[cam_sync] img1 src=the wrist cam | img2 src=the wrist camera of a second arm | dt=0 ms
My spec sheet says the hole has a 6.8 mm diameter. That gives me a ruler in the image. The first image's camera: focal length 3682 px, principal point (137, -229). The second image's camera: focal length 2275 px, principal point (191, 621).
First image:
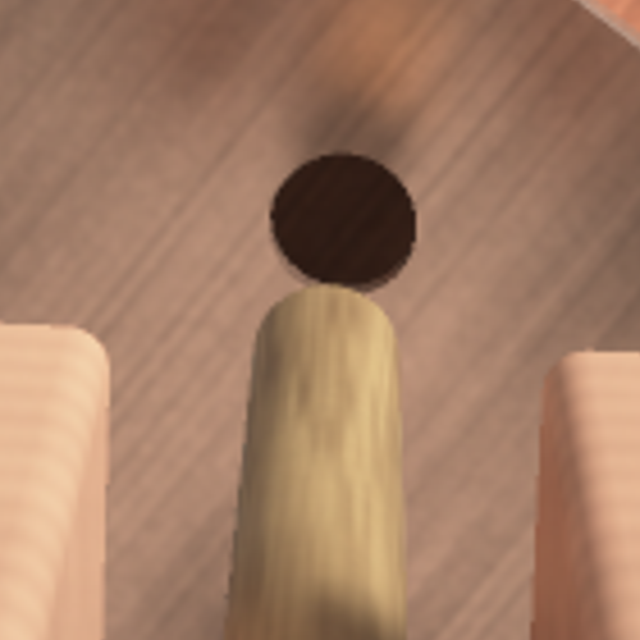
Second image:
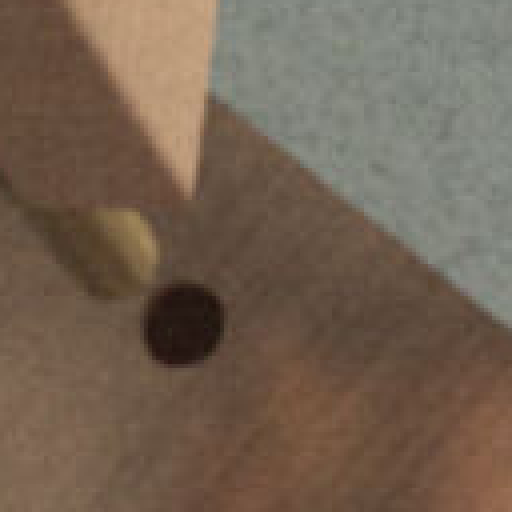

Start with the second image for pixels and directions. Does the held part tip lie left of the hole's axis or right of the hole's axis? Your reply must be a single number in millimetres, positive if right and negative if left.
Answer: 0

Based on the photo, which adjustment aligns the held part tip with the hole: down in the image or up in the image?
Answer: up

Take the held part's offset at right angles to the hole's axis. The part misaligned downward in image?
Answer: Yes

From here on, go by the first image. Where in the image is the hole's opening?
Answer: (342, 225)

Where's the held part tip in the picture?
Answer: (326, 356)

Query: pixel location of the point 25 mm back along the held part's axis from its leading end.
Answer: (317, 572)

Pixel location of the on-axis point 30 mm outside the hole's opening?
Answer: (314, 446)

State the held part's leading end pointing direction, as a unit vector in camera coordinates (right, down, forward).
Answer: [0.06, -0.14, 0.99]

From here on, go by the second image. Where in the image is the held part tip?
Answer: (113, 258)

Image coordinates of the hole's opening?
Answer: (181, 324)

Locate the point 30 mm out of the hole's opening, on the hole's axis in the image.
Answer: (56, 182)

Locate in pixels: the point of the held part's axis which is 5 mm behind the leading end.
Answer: (94, 232)

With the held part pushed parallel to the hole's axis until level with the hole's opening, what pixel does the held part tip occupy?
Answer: (179, 332)

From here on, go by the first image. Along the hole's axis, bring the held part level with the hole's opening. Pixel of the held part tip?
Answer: (341, 238)

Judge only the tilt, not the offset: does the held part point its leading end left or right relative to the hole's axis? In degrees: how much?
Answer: left, 1°

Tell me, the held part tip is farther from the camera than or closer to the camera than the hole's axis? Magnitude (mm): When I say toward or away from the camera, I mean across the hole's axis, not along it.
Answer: farther, 1 mm

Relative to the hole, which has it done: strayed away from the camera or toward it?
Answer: away
